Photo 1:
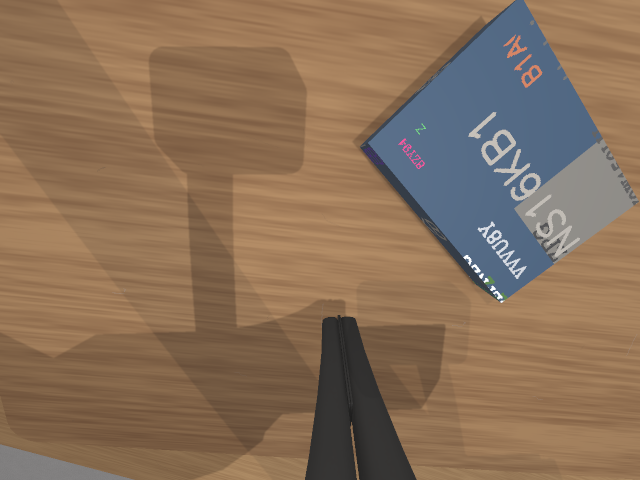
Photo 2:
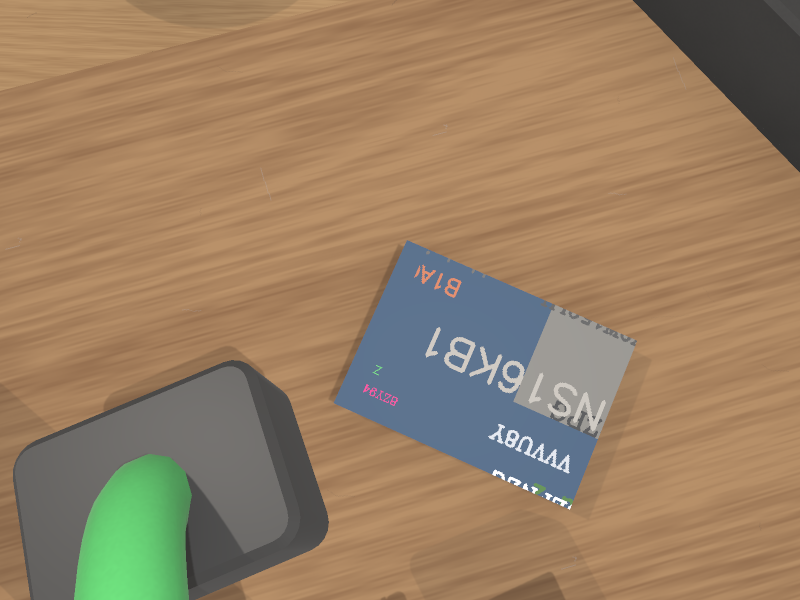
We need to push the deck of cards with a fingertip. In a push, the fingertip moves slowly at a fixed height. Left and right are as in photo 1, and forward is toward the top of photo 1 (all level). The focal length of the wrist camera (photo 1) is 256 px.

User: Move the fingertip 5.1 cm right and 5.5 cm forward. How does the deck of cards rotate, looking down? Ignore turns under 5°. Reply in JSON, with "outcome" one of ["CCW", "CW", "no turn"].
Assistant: {"outcome": "no turn"}

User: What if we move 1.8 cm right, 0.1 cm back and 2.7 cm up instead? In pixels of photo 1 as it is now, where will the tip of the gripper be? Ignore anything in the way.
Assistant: (395, 372)
